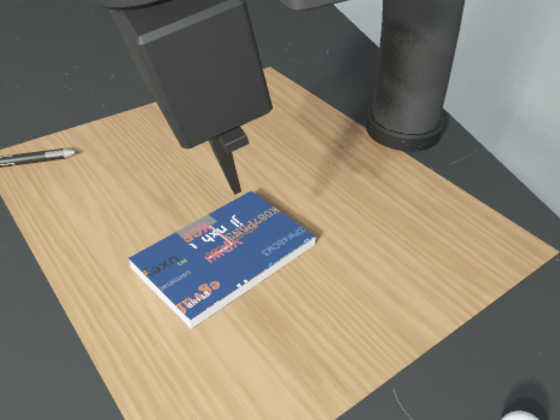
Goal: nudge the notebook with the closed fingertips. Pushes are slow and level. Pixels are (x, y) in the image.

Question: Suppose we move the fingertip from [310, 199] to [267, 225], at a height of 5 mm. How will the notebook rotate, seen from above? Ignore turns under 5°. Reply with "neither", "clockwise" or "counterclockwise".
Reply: neither
